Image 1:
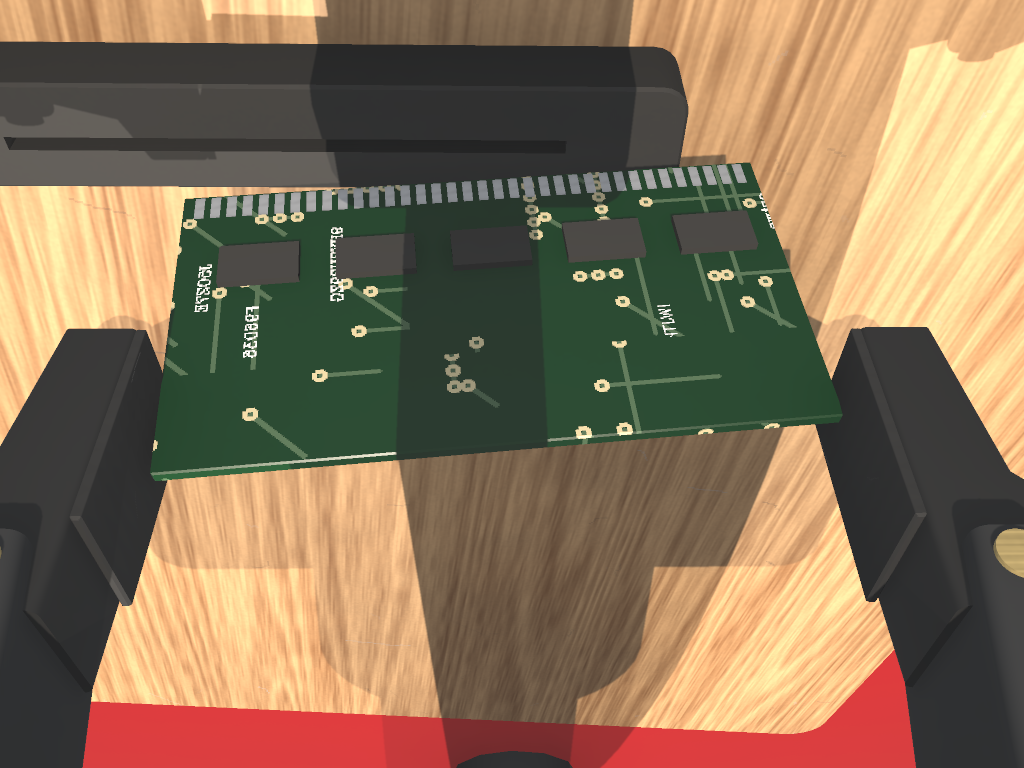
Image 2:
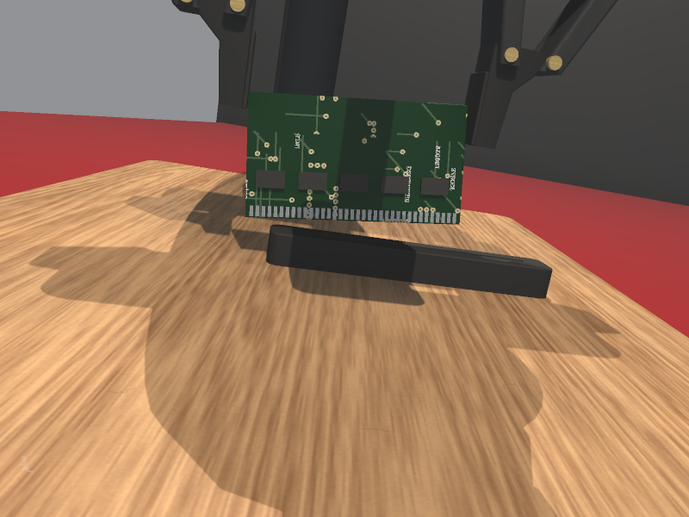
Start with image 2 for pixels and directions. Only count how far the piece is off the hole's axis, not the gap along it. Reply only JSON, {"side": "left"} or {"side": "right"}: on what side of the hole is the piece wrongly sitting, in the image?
{"side": "left"}
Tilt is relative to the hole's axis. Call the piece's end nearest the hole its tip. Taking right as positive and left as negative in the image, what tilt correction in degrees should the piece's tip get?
-7°
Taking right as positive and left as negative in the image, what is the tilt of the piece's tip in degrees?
7°
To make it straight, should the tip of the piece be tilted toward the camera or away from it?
The tip should be tilted 5° away from the camera.
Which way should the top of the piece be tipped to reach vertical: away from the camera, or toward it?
toward
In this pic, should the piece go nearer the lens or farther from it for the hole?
Farther
